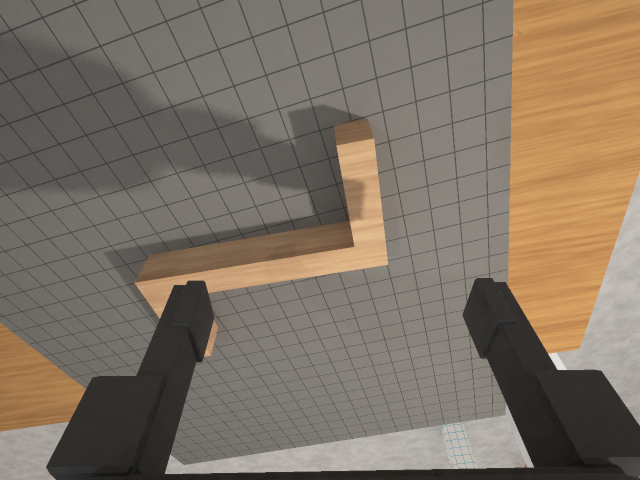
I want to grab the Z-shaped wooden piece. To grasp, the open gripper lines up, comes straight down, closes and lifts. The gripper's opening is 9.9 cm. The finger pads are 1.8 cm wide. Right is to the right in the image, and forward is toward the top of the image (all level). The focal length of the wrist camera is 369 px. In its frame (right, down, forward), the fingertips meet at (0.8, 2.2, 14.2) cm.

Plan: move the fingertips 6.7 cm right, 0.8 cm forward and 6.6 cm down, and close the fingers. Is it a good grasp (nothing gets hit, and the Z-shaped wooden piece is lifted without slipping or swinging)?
No

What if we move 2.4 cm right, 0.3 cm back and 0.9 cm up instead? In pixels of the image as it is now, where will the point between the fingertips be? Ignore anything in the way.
(405, 319)

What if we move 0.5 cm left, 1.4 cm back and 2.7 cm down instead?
(324, 277)
